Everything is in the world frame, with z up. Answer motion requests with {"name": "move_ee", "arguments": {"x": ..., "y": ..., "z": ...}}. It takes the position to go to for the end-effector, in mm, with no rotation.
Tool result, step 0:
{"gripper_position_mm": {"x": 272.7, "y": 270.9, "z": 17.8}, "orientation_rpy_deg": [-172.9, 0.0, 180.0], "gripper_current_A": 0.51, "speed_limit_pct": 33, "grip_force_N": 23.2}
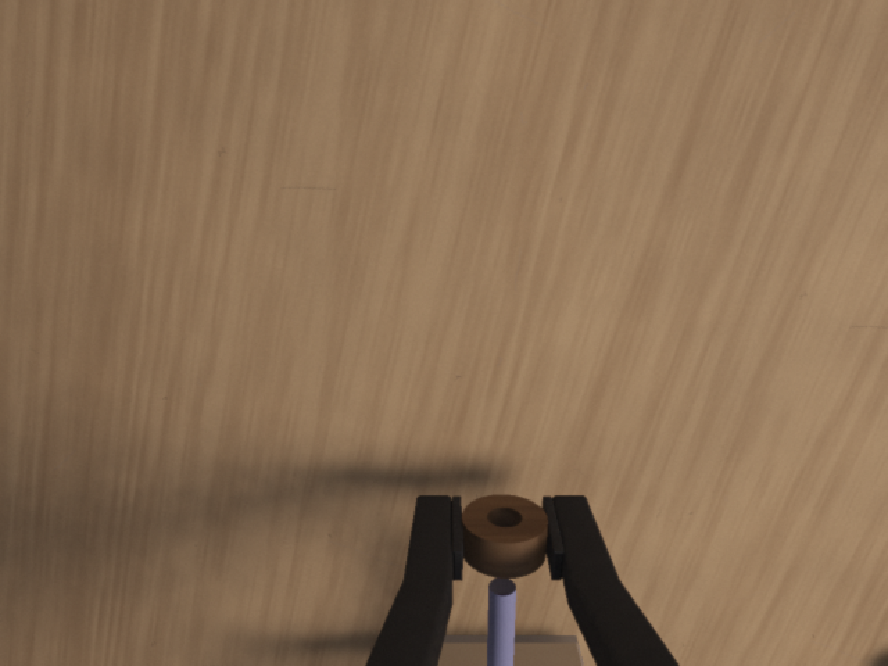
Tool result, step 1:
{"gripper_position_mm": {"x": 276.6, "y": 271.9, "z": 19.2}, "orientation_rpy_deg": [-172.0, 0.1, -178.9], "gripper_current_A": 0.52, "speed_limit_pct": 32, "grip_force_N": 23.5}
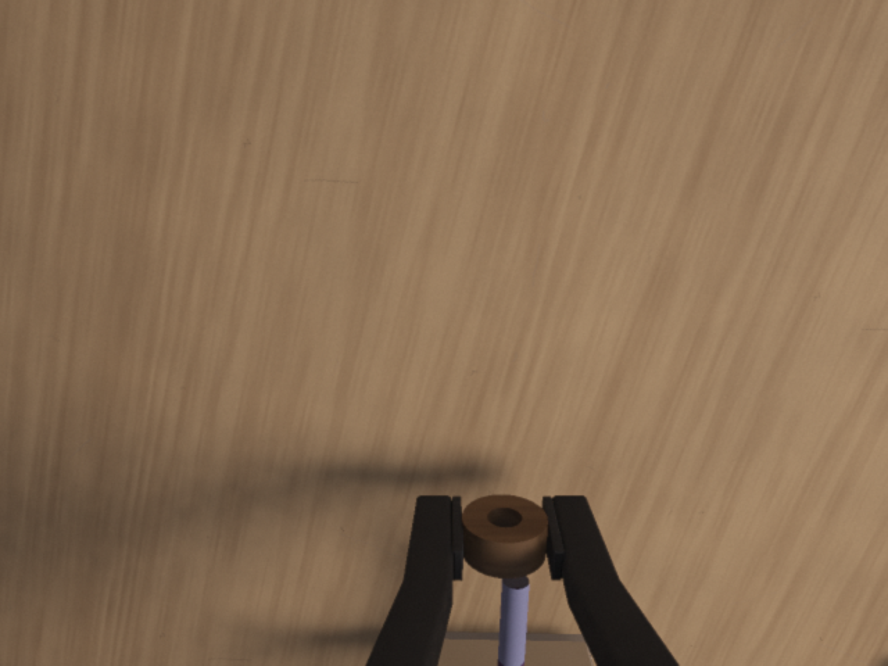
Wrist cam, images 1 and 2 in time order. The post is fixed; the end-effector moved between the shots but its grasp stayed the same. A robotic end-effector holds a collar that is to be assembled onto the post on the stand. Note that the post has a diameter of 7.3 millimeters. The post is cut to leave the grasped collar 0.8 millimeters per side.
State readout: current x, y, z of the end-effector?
{"x": 276.6, "y": 271.9, "z": 19.2}
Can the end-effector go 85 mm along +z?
{"name": "move_ee", "arguments": {"x": 276.6, "y": 271.9, "z": 104.2}}
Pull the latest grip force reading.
23.5 N
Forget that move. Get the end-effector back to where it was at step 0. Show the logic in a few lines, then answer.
Now at {"x": 276.6, "y": 271.9, "z": 19.2}
Move by {"x": -3.9, "y": -1.0, "z": -1.4}
x: 276.6 - 3.9 = 272.7
y: 271.9 - 1.0 = 270.9
z: 19.2 - 1.4 = 17.8
=> {"name": "move_ee", "arguments": {"x": 272.7, "y": 270.9, "z": 17.8}}
